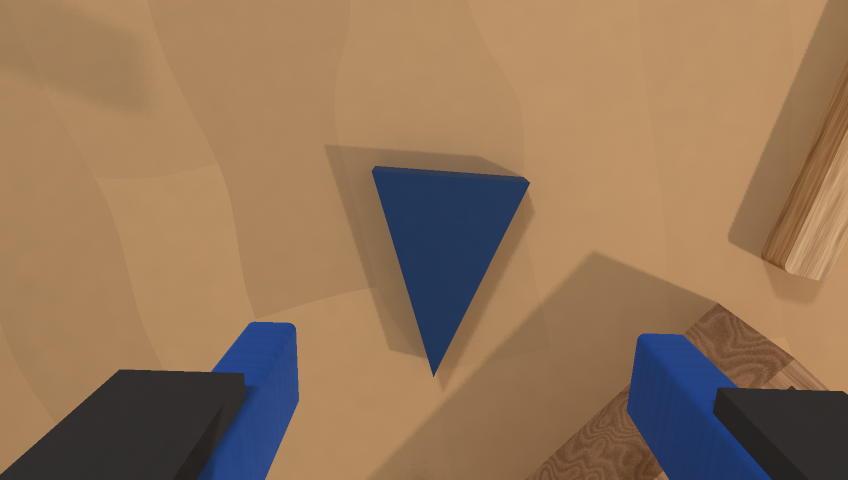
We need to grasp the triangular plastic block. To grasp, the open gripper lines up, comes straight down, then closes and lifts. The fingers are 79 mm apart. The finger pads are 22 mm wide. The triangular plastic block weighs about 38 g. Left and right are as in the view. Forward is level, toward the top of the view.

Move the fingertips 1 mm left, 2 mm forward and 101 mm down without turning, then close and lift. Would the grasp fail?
No

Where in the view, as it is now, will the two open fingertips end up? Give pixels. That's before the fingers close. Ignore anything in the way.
[352, 240] and [539, 245]

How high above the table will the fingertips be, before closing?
8 mm
